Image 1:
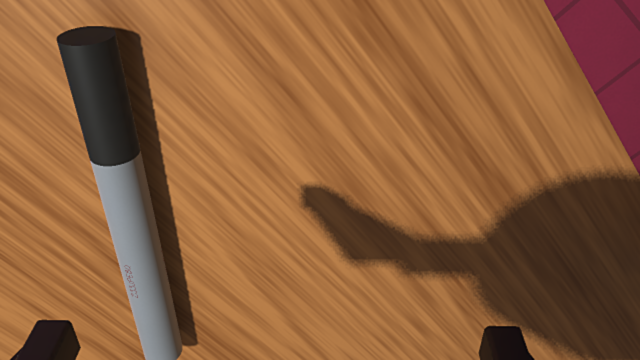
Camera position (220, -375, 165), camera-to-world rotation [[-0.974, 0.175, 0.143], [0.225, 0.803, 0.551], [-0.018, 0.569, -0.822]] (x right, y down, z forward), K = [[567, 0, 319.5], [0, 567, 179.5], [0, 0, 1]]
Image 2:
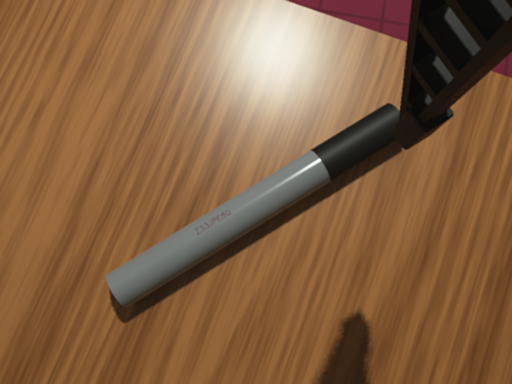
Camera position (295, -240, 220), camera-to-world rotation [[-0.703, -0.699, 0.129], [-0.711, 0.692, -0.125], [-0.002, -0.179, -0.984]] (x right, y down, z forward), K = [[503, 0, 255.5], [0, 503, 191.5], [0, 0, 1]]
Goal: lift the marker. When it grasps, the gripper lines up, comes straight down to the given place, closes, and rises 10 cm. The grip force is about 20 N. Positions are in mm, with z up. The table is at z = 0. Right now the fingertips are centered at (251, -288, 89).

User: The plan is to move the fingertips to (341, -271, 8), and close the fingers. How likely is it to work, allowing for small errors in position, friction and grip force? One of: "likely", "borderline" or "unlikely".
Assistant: likely
